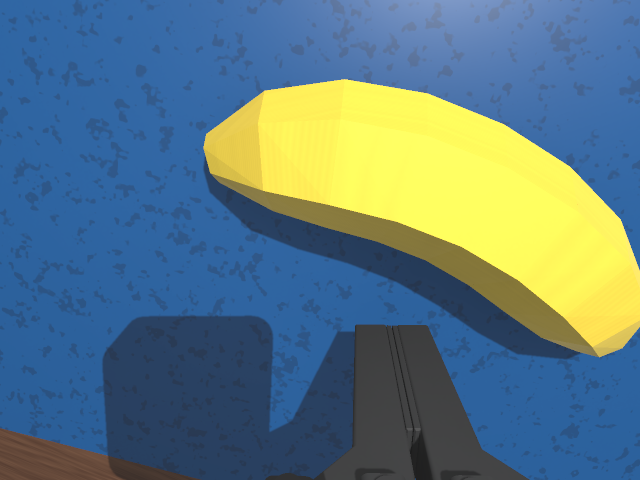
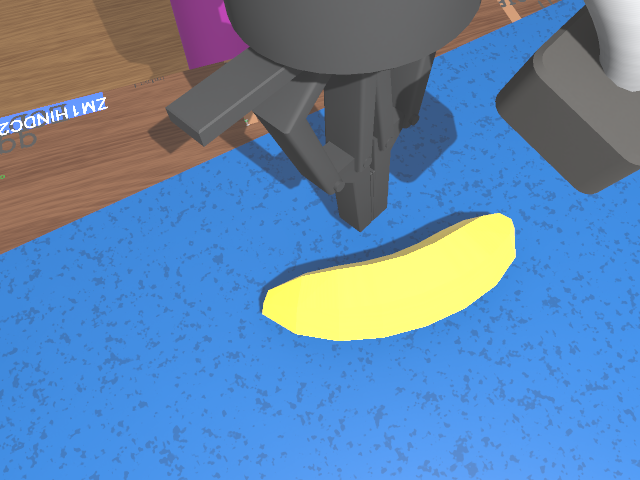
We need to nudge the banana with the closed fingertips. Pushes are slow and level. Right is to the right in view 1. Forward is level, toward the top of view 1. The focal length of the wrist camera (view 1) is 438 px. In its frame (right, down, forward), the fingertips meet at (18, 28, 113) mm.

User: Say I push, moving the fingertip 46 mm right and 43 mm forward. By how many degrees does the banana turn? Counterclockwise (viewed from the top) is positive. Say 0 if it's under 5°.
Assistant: 44

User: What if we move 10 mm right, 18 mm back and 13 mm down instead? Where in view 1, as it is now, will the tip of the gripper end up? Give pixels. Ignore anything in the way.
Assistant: (416, 379)

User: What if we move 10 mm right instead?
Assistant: (430, 347)
